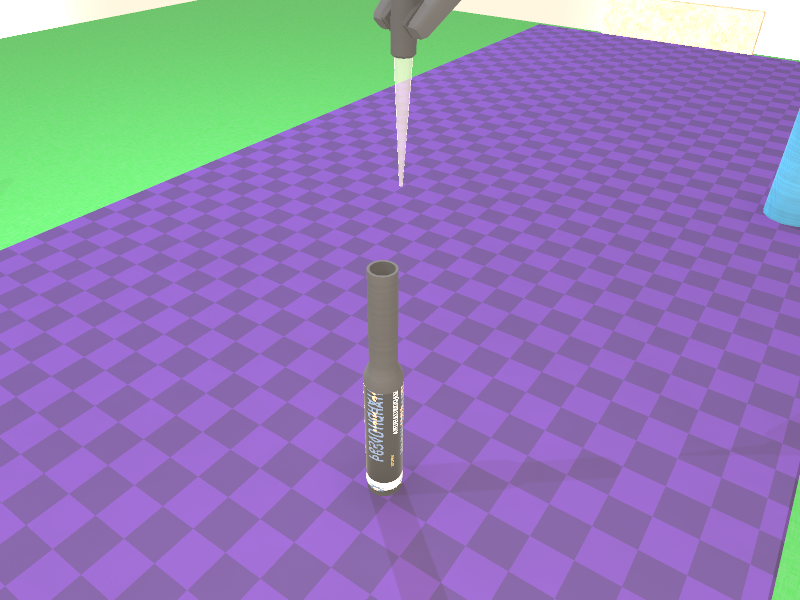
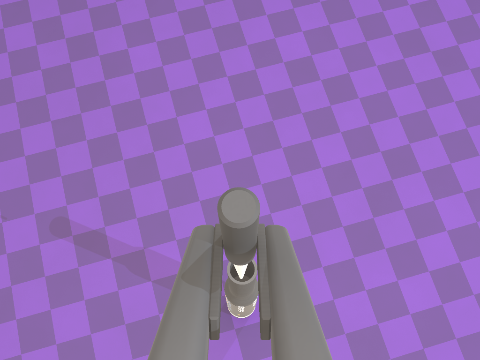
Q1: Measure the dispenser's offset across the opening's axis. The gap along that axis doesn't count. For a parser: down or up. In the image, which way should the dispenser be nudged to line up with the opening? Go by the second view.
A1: up
